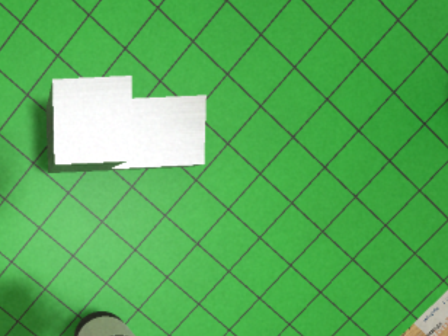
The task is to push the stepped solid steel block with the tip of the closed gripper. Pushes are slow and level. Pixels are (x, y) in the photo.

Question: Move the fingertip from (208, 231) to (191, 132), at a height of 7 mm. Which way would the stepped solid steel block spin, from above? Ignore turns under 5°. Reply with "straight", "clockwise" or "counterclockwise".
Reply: counterclockwise
